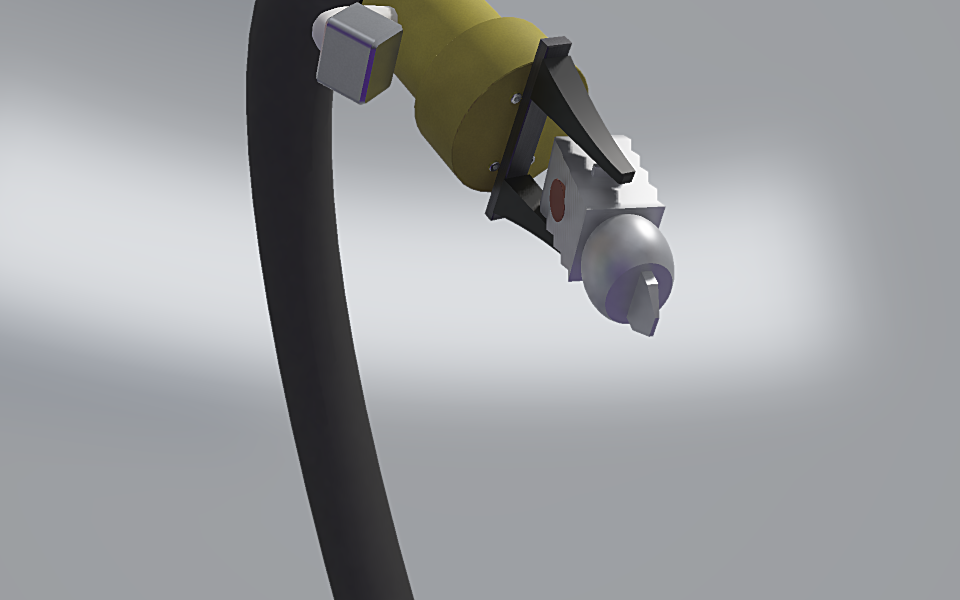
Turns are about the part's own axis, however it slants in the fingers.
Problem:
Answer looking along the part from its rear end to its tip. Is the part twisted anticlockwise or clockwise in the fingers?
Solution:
clockwise
